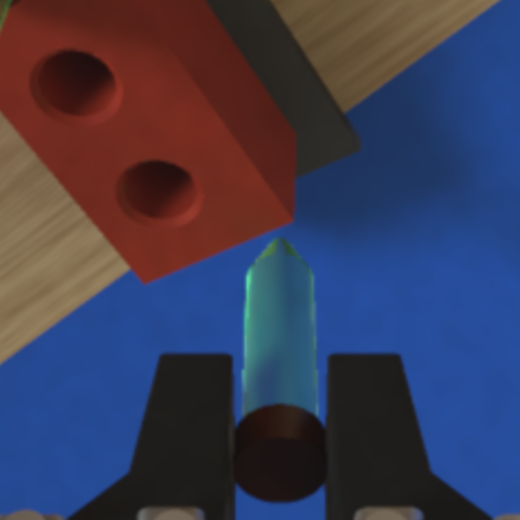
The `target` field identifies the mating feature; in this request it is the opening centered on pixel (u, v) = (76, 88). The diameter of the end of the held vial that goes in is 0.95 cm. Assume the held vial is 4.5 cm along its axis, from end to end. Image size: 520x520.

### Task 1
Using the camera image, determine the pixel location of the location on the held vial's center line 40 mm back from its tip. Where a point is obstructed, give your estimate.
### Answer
(280,441)
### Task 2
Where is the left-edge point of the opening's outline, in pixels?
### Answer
(36,82)
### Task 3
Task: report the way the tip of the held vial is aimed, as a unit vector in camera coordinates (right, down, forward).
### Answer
[0.00, -0.58, 0.81]
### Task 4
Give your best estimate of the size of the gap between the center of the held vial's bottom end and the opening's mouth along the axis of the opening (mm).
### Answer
0.2 mm
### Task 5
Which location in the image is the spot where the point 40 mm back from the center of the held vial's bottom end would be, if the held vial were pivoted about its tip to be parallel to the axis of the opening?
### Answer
(271,451)
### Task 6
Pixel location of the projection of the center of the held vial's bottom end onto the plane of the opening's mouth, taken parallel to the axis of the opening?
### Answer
(280,242)
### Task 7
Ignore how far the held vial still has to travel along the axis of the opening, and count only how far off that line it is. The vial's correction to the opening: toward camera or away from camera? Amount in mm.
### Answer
Toward camera, 22.0 mm.
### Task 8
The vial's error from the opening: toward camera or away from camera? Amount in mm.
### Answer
Away from camera, 22.0 mm.
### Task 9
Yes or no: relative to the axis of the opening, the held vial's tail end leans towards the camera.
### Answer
Yes
